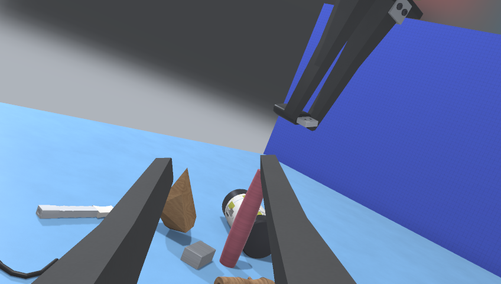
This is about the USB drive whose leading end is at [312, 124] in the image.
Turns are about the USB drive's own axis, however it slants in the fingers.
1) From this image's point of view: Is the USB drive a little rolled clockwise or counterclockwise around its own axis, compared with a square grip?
Counterclockwise
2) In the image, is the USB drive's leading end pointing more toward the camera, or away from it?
Toward
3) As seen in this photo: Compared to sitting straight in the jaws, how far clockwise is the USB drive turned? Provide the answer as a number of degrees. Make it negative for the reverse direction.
-28
